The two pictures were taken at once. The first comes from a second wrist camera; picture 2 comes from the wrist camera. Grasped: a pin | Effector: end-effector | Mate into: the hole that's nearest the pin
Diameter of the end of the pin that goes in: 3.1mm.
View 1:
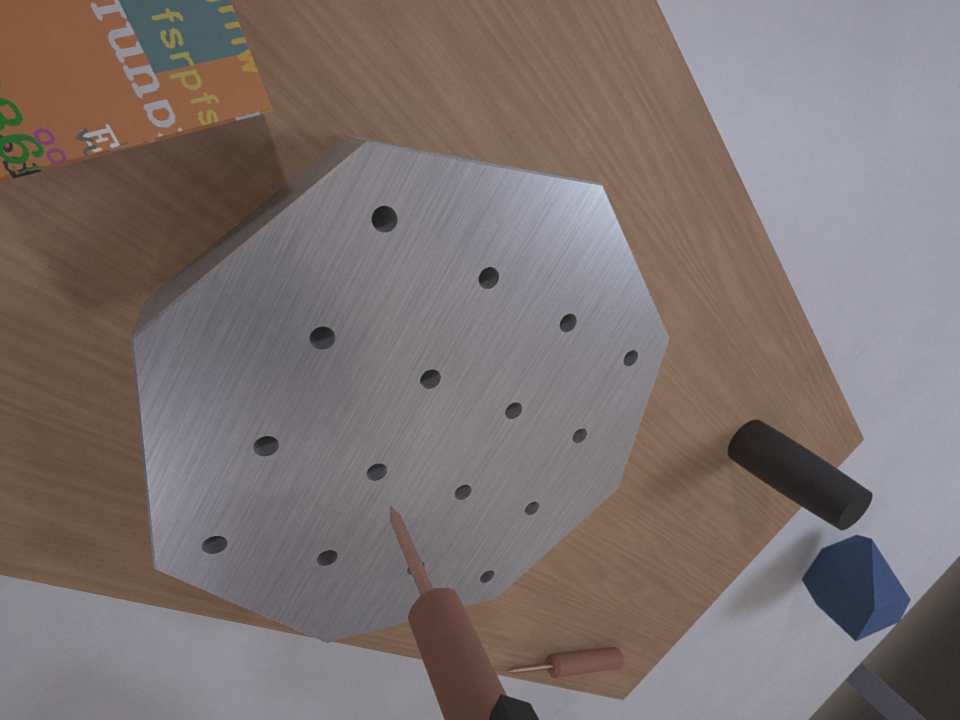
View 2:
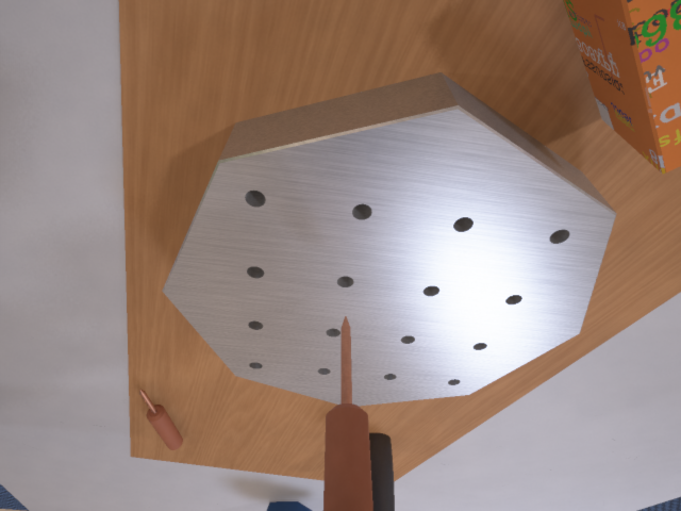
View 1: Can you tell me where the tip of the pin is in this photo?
[390, 506]
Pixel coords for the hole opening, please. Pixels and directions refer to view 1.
[376, 472]
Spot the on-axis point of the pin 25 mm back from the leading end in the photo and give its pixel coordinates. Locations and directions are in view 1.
[421, 579]
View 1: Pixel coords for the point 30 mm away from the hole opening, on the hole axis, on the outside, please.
[407, 547]
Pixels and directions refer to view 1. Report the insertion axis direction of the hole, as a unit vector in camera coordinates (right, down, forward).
[-0.42, -0.42, 0.81]
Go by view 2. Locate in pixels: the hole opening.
[345, 282]
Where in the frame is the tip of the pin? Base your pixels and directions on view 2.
[345, 316]
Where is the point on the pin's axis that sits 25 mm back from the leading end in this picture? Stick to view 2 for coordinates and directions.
[346, 388]
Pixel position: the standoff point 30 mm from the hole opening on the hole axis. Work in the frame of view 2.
[345, 356]
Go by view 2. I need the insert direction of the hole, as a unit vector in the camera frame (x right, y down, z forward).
[0.01, -0.69, 0.73]
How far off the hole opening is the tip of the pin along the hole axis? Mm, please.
15.4 mm
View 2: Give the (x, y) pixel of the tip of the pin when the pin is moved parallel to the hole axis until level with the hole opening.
[345, 281]
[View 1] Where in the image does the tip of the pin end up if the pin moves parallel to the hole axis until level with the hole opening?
[376, 471]
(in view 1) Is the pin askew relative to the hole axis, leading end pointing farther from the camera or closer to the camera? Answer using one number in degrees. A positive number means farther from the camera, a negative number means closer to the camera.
0.3
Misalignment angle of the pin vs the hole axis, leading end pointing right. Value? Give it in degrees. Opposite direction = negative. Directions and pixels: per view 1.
-0.4
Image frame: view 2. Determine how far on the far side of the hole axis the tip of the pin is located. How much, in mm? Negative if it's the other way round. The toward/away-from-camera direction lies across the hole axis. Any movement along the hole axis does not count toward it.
-0.2
